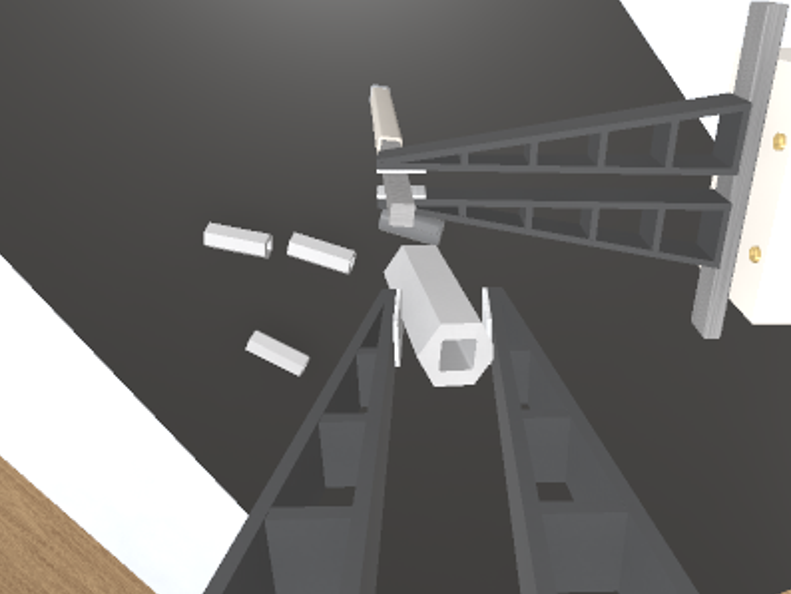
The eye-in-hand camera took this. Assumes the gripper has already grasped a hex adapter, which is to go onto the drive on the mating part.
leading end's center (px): (416, 271)
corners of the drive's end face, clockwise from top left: (391, 202), (415, 204), (412, 227), (389, 225)
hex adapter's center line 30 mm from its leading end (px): (448, 335)
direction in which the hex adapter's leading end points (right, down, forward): [-0.24, -0.42, 0.87]
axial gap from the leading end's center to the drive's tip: 28.0 mm
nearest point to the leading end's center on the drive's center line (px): (410, 257)
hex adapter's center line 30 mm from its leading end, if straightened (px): (429, 335)
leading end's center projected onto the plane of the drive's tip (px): (407, 227)
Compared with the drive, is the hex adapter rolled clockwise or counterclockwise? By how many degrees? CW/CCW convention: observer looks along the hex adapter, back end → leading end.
counterclockwise, 2°
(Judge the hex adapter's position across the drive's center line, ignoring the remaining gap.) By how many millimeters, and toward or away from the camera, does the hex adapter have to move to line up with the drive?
3.7 mm toward the camera.
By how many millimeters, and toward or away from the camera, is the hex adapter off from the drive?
3.7 mm away from the camera.
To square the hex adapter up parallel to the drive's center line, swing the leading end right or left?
right
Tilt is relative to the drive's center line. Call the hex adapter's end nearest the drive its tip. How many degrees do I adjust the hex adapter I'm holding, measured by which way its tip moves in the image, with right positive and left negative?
7°
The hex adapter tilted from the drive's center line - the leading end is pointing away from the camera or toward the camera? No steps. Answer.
toward
